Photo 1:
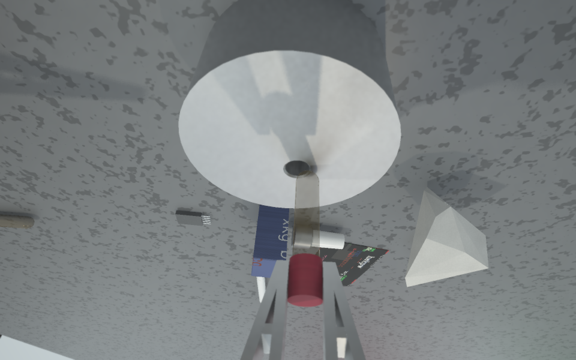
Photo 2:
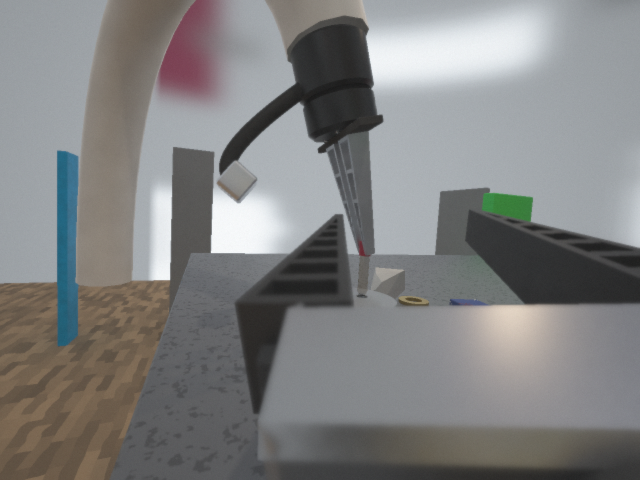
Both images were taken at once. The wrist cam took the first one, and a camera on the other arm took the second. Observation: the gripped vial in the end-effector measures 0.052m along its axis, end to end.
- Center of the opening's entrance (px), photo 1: (297, 169)
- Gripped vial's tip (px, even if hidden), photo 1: (307, 173)
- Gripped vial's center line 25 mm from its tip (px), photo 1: (306, 226)
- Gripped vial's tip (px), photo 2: (362, 294)
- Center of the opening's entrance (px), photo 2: (362, 296)
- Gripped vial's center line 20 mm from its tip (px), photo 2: (363, 274)
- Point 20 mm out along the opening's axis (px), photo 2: (363, 275)
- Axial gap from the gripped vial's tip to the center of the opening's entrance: 0.2 mm
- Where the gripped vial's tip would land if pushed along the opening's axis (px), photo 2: (362, 295)
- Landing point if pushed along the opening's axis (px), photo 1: (307, 173)

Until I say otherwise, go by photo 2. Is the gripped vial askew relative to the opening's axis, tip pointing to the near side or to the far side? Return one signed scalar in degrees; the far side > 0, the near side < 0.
0

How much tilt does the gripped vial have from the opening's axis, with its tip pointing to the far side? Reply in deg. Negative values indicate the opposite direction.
0

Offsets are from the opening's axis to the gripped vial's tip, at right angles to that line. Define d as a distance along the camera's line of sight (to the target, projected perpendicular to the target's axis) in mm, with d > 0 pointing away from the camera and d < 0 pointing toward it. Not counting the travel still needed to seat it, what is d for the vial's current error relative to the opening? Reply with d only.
4.8

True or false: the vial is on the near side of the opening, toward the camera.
False

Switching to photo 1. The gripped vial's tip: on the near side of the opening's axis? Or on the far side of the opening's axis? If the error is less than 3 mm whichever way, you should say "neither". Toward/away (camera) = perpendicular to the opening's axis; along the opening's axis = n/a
neither

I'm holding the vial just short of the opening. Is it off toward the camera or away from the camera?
It's off away from the camera.
